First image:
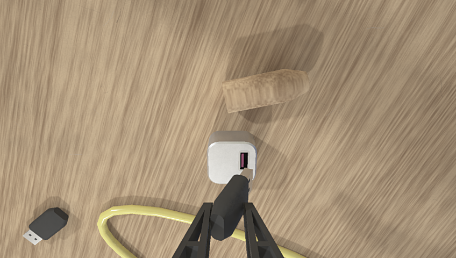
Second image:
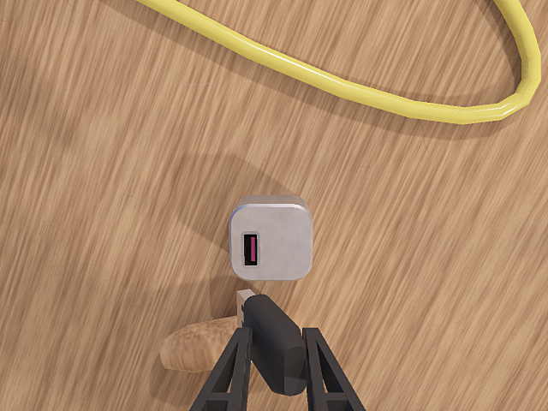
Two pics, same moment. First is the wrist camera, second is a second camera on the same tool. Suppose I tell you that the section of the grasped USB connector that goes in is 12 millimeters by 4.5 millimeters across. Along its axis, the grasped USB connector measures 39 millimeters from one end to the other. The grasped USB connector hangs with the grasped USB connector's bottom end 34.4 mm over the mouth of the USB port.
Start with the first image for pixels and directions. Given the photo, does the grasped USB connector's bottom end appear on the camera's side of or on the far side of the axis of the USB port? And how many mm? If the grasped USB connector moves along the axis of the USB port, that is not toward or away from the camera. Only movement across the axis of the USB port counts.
camera's side, 7.9 mm
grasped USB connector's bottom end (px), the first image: (248, 178)
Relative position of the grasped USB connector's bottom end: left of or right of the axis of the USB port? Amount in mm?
right, 1.3 mm
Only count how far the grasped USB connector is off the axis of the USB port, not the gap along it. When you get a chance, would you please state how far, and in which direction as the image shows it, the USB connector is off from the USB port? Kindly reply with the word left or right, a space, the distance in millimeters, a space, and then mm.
right 1.3 mm
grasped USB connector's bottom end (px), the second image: (243, 307)
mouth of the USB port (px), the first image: (243, 161)
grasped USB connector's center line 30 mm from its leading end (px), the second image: (281, 353)
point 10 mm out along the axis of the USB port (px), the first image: (244, 168)
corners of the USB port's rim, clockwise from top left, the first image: (240, 152), (248, 152), (247, 169), (239, 169)
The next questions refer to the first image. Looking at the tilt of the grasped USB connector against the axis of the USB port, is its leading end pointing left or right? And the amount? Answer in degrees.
right, 22°
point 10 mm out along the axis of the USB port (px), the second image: (249, 258)
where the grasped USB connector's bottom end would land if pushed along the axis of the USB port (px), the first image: (244, 149)
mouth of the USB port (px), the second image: (250, 249)
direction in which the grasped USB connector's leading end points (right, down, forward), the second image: [-0.38, -0.18, 0.91]
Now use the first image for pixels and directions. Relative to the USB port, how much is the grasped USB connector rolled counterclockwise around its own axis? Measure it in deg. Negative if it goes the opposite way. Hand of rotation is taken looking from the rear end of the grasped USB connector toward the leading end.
0
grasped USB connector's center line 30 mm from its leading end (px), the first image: (225, 214)
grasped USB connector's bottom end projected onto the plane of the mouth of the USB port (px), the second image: (250, 269)
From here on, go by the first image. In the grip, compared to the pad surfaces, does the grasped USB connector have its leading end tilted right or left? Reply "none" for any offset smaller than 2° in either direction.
right
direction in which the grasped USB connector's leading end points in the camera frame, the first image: [0.38, -0.34, 0.86]
